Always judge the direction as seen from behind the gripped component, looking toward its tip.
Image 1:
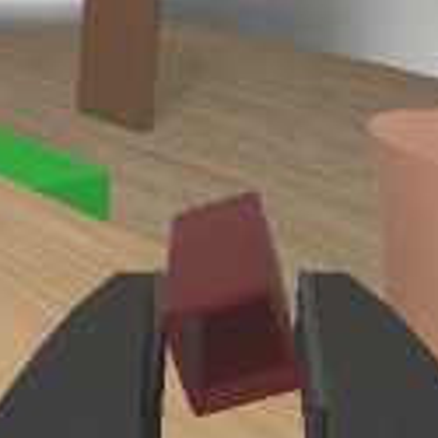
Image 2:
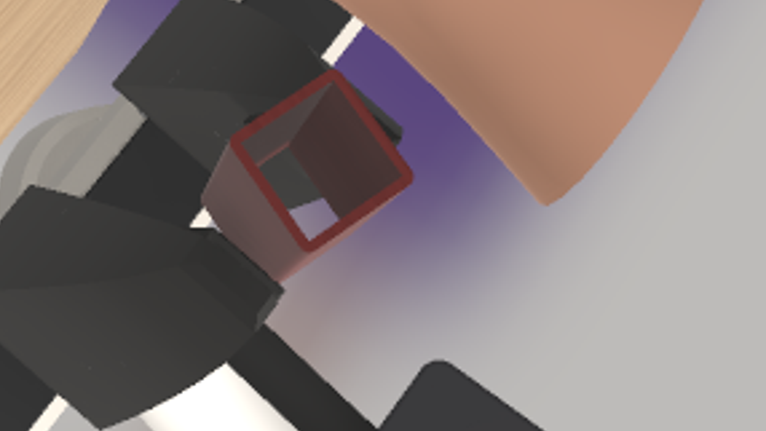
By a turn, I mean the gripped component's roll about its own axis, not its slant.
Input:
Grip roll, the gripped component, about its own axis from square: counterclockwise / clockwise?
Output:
counterclockwise
